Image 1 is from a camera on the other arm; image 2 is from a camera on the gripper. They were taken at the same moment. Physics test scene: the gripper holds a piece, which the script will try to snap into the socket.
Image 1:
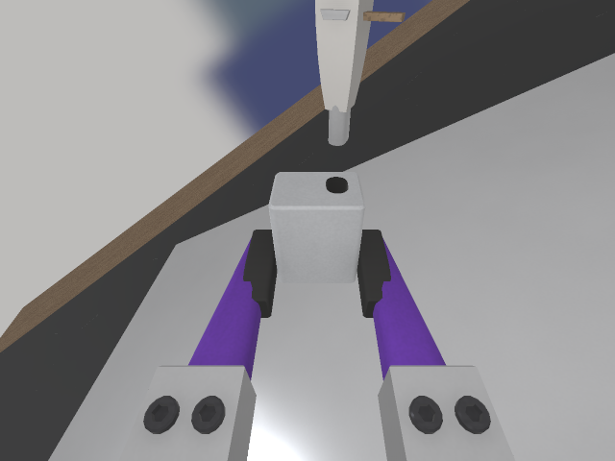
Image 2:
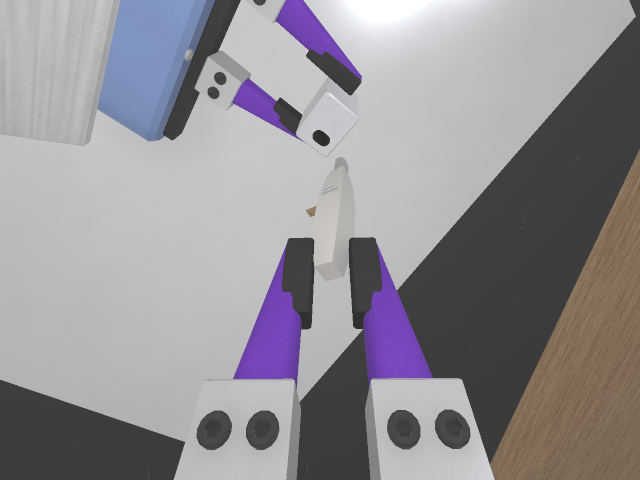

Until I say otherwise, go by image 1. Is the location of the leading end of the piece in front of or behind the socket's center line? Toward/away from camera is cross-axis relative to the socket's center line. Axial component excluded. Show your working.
Image 1: tip at (338, 140), socket at (336, 184)
Image 2: tip at (342, 164), socket at (321, 138)
Let g be the gap along the axis, d the offset away from image 1's camera, and s the offset to the right in image 1
s ≈ -0.2 mm
In image 1 it looks 13.0 mm out along the axis: 0.85 g + 0.53 d = 13.0
In image 2 it looks 11.7 mm across the axis (right is positive): 0.87 d - 0.5 s = 11.7
Solving: g = 7.0 mm, d = 13.3 mm
Final answer: behind

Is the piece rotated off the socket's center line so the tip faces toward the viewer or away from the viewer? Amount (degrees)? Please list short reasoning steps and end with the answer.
If it were straight, the piece would be seen about 67° from end-on
It's seen about 66° from end-on
Its tail end leans 67 - 66 = 1° toward the viewer, so its tip points away from the viewer
Final answer: away, 1°

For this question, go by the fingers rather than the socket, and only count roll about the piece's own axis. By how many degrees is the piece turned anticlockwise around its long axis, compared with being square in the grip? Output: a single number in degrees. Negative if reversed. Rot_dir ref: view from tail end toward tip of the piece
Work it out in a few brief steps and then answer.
Across its tip, its midline runs from (330, 139) to (346, 141)
Square in the fingers, that would run from (332, 137) to (344, 143)
So it's rolled about 28° anticlockwise
Final answer: 28

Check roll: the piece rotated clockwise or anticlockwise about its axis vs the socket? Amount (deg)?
clockwise, 24°

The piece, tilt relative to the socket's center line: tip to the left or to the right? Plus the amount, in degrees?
0°
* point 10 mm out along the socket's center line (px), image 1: (338, 150)
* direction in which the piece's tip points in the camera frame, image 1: [0.00, 0.76, 0.65]
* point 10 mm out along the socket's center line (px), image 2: (319, 148)
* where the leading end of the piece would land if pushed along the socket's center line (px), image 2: (342, 156)
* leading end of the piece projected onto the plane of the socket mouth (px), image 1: (337, 162)
